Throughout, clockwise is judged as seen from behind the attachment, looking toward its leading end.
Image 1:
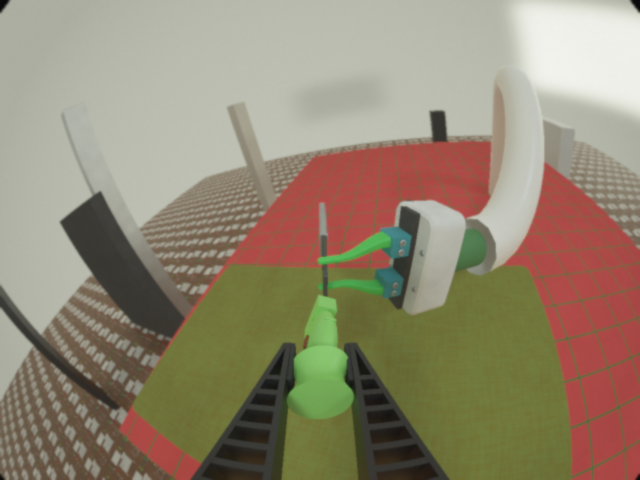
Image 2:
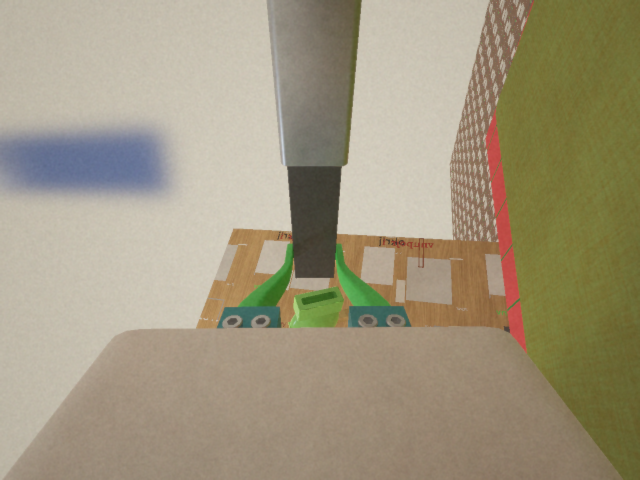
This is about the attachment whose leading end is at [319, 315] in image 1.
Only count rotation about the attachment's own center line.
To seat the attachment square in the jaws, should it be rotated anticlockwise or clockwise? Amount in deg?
18 deg anticlockwise
